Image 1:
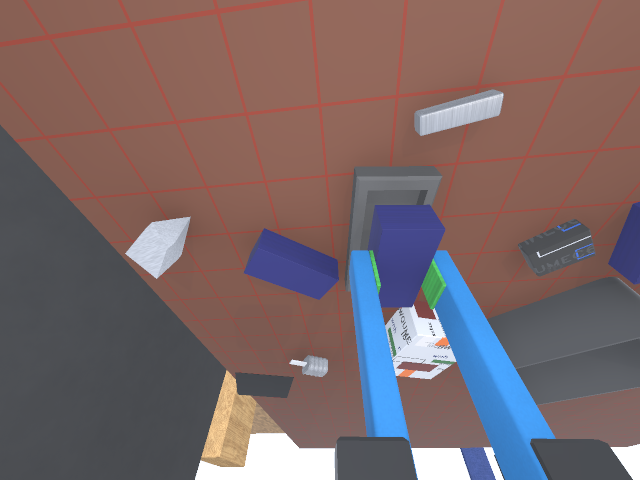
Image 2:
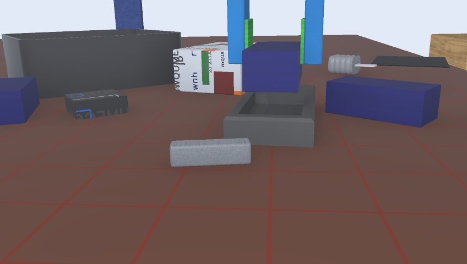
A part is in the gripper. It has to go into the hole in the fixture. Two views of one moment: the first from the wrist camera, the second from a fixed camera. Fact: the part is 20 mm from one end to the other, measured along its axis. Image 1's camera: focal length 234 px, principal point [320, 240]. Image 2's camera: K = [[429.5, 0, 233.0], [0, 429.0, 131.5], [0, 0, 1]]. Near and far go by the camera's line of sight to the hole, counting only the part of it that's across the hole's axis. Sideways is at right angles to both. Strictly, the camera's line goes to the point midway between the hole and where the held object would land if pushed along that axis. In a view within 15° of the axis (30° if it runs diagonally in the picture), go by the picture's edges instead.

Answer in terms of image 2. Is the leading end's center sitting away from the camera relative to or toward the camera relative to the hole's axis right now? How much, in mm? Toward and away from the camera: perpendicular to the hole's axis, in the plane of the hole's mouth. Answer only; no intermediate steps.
0.0 mm
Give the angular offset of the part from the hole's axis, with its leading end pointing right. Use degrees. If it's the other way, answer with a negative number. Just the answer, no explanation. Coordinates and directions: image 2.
0.0
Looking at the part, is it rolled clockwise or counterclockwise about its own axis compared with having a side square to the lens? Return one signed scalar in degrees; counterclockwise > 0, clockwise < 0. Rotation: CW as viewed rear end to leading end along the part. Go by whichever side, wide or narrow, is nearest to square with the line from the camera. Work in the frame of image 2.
-5.3
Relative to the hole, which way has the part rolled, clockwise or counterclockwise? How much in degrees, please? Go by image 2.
0.0°
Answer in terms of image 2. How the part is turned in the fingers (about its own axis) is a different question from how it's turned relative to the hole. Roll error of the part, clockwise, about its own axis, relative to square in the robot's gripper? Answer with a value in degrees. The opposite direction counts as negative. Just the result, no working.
0.0
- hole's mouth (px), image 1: [387, 236]
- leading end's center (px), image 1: [391, 248]
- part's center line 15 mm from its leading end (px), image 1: [397, 267]
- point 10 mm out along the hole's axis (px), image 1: [390, 247]
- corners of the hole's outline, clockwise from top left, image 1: [367, 190], [428, 189], [401, 270], [356, 270]
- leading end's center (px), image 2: [275, 82]
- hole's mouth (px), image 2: [275, 101]
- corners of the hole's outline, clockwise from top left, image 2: [255, 90], [305, 91], [301, 115], [237, 113]
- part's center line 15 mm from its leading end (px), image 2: [275, 55]
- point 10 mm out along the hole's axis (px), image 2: [275, 83]
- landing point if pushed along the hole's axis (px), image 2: [275, 101]
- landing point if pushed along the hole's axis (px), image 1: [387, 236]
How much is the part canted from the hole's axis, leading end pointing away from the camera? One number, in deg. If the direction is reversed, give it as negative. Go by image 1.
0.0
